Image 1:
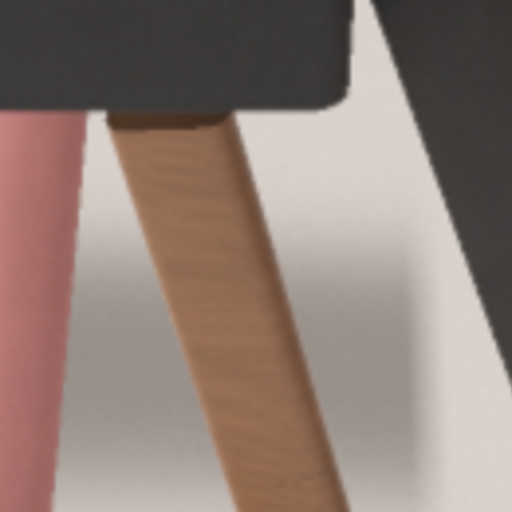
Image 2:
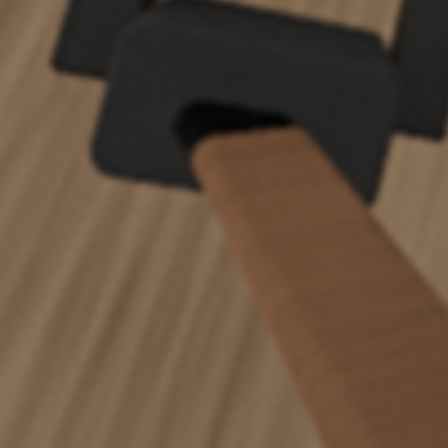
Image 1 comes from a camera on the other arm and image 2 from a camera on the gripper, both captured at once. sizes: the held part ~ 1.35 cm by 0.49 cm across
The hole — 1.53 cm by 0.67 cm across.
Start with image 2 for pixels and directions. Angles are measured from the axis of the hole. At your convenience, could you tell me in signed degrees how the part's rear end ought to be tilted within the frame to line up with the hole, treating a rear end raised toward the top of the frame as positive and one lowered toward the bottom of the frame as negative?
+4°

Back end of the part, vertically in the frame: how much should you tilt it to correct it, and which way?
4°, up

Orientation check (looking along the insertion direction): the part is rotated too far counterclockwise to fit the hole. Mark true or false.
True

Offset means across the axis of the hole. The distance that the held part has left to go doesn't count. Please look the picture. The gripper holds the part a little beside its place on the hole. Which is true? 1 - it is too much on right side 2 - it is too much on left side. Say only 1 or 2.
1

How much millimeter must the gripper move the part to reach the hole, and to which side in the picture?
2.3 mm to the left

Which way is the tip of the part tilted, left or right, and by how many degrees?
Left, 14 degrees
